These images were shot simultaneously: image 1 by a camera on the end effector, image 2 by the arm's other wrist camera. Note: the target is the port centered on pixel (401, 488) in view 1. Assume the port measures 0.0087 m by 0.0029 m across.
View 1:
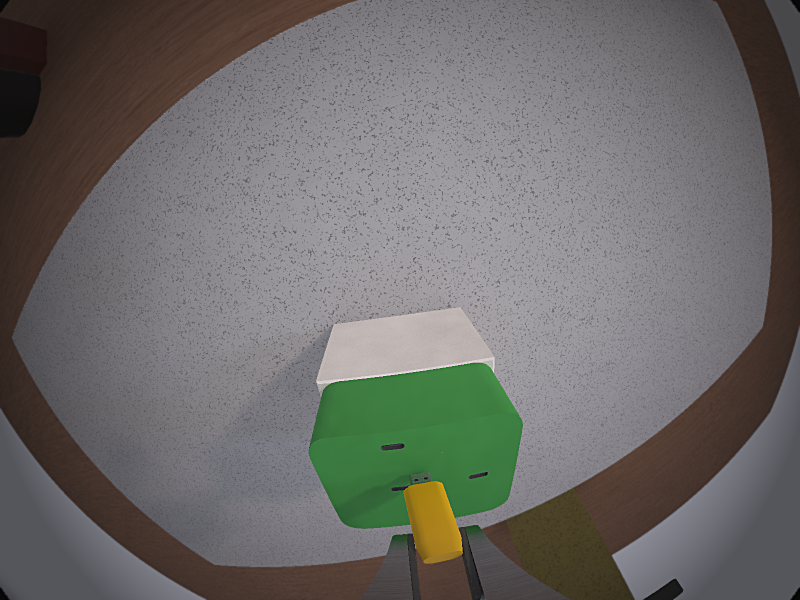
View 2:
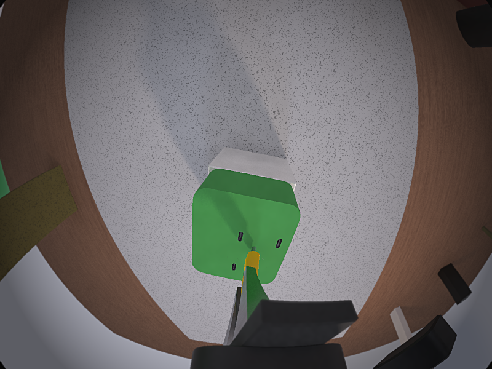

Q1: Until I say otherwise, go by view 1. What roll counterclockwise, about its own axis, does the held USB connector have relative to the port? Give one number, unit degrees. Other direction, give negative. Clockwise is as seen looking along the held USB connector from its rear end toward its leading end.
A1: -4

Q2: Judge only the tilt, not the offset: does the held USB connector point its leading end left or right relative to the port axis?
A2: Left

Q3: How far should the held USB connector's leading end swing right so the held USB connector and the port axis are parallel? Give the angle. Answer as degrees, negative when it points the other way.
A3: 5

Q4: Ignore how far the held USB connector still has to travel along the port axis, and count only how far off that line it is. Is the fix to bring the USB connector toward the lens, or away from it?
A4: Away from the lens, 10.6 mm.

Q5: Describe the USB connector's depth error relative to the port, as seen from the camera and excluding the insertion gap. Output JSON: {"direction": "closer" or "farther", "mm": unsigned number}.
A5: {"direction": "closer", "mm": 10.6}
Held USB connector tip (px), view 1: (419, 474)
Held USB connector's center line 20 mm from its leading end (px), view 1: (431, 516)
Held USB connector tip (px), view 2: (252, 249)
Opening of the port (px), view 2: (240, 236)
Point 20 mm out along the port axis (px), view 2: (236, 257)
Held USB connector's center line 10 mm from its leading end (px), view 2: (251, 260)
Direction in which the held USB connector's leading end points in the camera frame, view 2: [0.10, -0.48, 0.87]
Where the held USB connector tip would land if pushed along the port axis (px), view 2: (253, 247)
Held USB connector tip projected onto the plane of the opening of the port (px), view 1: (418, 471)

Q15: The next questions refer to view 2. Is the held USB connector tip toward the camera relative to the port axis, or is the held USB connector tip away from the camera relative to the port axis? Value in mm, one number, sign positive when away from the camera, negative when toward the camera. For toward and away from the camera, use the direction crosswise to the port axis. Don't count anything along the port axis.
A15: 8.9

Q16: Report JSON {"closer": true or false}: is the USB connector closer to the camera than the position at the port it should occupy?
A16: {"closer": false}

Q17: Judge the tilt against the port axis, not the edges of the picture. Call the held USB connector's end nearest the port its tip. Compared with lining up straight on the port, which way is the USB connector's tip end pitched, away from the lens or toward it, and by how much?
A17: Toward the lens, 5°
